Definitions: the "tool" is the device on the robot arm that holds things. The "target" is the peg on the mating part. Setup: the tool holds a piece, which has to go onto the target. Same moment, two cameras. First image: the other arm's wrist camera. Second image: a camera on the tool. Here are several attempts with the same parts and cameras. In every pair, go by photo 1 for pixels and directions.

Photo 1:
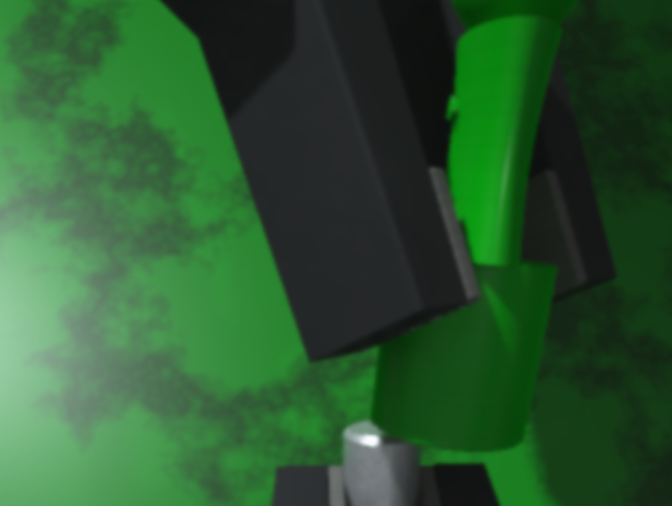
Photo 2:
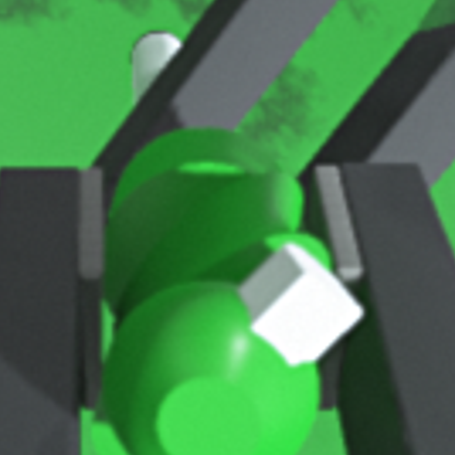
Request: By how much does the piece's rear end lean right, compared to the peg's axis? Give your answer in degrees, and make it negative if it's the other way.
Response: 6.0
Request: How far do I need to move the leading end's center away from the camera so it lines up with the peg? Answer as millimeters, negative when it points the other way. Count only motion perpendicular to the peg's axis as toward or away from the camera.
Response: 8.4
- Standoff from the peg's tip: 2.4 mm

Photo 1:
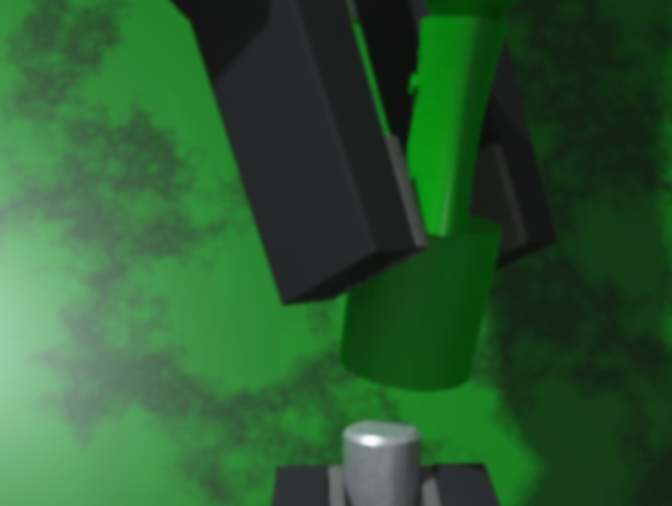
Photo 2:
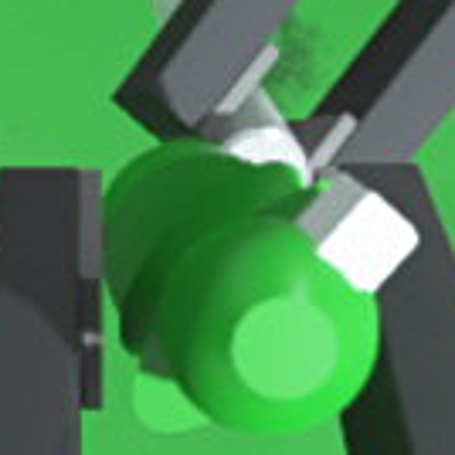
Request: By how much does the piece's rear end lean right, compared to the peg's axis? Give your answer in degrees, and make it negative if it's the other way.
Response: 7.7
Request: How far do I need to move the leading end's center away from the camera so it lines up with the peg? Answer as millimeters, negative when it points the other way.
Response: -10.2
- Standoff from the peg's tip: 7.9 mm

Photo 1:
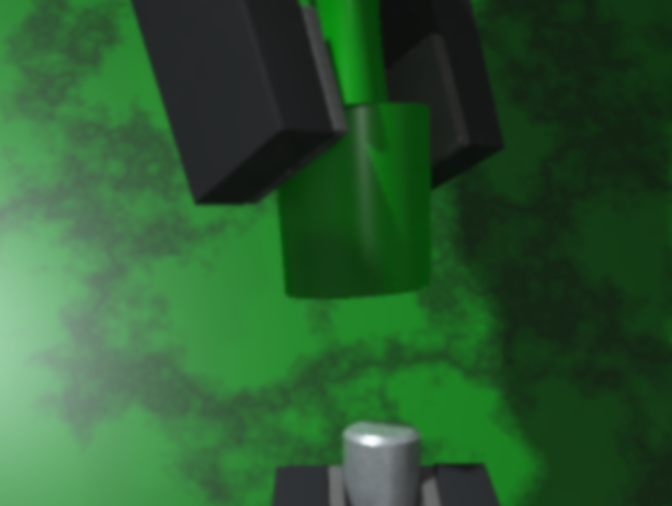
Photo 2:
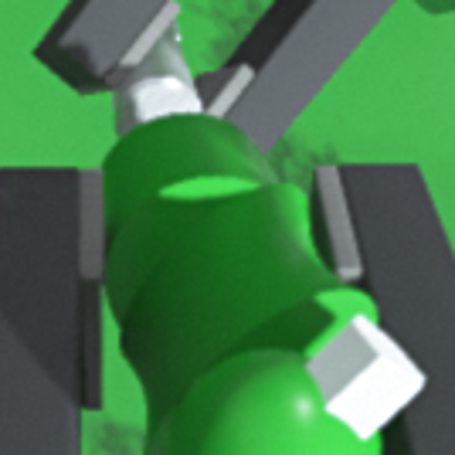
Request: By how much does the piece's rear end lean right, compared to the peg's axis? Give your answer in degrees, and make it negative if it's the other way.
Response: -3.2
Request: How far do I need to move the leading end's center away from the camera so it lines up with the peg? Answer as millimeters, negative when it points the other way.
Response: -1.0
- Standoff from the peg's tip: 21.0 mm

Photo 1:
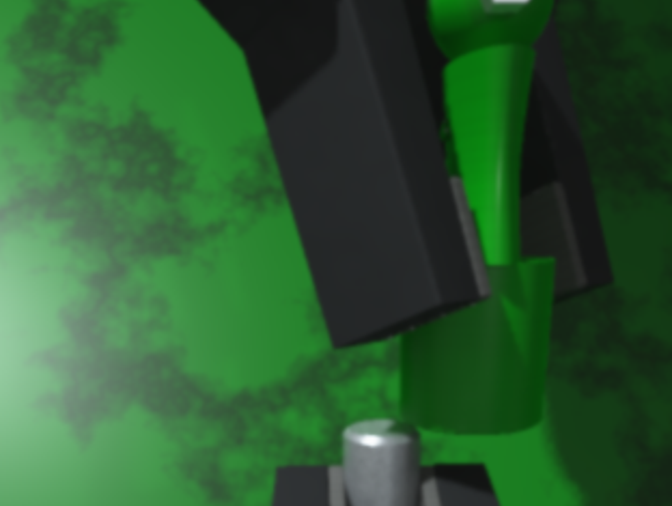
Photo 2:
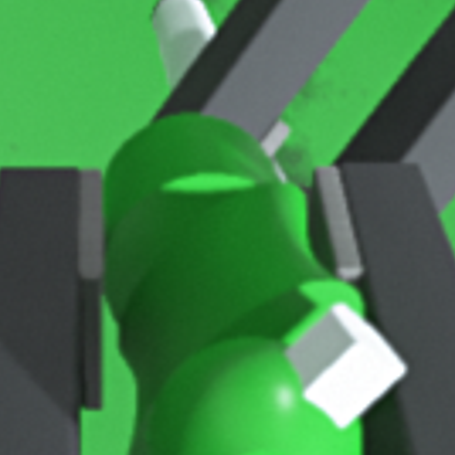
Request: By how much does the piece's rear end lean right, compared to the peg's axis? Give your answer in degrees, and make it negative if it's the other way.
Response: -0.4
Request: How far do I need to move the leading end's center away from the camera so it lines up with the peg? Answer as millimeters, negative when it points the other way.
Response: -2.6
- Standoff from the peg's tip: 1.5 mm
